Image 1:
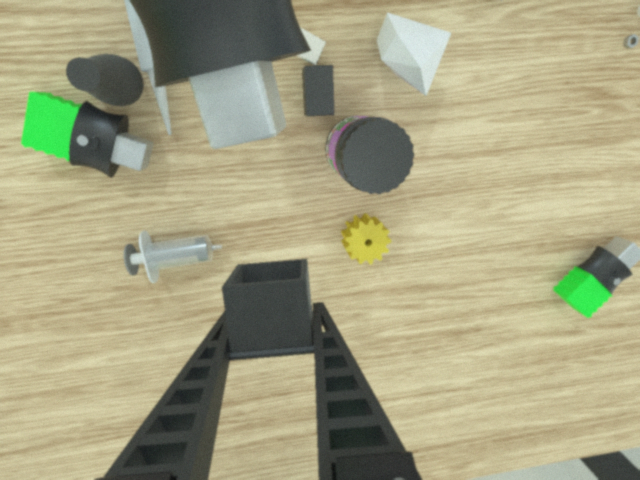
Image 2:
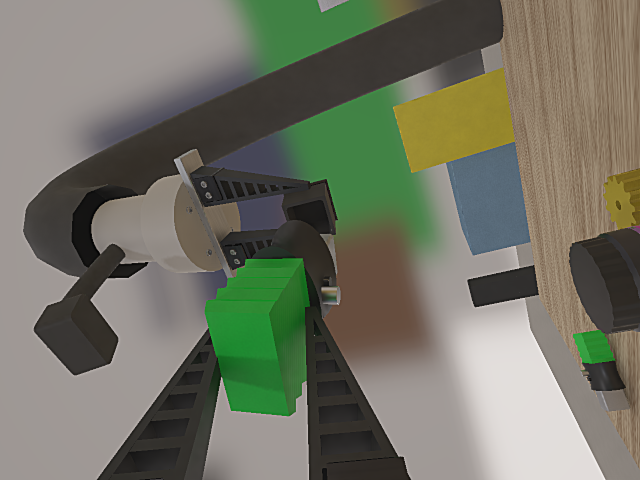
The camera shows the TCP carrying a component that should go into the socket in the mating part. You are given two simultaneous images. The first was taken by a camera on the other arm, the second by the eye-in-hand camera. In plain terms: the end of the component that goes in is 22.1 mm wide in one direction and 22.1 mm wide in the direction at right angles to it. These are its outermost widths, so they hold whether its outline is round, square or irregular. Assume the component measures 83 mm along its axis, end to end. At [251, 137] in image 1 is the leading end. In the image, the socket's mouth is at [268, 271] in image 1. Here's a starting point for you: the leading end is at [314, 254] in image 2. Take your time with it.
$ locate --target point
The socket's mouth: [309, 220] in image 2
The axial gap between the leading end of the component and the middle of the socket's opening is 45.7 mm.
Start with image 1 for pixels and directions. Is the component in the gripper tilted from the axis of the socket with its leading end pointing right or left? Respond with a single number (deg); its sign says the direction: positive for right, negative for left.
9
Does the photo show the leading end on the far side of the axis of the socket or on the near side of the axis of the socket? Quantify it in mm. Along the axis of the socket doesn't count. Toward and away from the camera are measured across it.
far side, 5 mm
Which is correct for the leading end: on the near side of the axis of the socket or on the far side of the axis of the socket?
far side
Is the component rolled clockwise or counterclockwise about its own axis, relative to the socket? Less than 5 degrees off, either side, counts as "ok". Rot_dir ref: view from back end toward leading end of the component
clockwise
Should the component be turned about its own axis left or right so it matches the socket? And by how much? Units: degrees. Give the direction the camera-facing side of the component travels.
right, 7 degrees
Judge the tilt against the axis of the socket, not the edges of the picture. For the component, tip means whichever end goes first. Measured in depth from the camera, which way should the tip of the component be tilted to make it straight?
Toward the camera
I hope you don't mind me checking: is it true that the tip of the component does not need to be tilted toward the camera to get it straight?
No
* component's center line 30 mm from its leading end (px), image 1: [223, 39]
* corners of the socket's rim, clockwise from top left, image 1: [241, 265], [302, 260], [300, 278], [229, 284]
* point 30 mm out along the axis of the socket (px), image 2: [307, 243]
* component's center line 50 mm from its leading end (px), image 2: [282, 308]
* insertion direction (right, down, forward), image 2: [0.01, -0.46, 0.89]
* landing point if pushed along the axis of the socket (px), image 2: [316, 216]
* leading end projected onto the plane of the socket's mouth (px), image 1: [266, 267]
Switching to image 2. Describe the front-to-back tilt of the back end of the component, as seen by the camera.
Leaning toward the camera
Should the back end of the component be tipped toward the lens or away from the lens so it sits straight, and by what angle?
Away from the lens, 4°
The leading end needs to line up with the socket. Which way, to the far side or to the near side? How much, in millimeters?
far side, 3 mm
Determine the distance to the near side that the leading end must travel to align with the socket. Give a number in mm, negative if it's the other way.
-3
